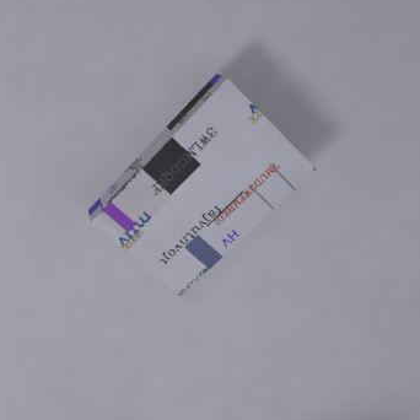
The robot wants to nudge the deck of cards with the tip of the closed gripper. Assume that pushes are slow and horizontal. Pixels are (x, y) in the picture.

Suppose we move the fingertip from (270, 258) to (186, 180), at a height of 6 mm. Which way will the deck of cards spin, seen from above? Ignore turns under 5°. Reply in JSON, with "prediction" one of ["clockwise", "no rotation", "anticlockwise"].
{"prediction": "no rotation"}
